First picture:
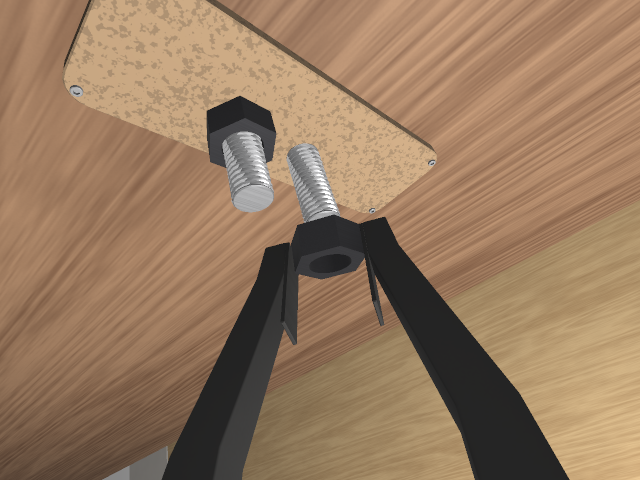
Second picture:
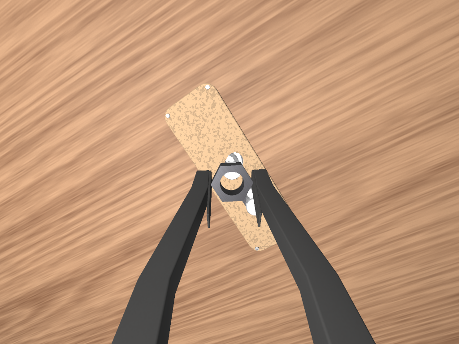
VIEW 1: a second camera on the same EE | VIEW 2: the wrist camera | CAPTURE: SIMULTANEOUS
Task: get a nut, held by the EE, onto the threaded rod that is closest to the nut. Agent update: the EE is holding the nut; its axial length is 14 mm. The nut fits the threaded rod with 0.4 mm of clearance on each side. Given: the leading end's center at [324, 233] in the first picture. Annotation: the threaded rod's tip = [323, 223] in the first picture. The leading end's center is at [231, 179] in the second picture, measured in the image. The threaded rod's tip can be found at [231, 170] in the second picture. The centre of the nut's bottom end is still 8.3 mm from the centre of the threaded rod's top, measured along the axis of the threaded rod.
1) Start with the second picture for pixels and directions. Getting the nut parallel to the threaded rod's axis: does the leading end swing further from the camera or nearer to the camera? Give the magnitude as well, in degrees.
nearer, 4°
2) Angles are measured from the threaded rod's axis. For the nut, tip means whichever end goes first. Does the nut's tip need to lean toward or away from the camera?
It needs to lean toward the camera.
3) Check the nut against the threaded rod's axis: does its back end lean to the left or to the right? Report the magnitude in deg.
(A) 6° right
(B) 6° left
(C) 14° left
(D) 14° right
A
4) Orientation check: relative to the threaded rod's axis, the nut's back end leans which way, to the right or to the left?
right
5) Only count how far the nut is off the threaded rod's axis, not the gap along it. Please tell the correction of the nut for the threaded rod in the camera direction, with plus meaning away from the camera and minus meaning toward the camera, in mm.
-4.5 mm
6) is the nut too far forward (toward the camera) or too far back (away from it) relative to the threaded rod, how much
too far back, 4.5 mm
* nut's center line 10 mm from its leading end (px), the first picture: [328, 255]
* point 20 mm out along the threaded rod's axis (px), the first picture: [336, 262]
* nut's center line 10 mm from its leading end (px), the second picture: [231, 182]
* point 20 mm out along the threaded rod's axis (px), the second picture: [229, 177]
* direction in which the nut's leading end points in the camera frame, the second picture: [-0.02, -0.21, 0.98]
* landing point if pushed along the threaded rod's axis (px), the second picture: [232, 176]
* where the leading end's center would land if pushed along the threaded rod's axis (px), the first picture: [319, 217]
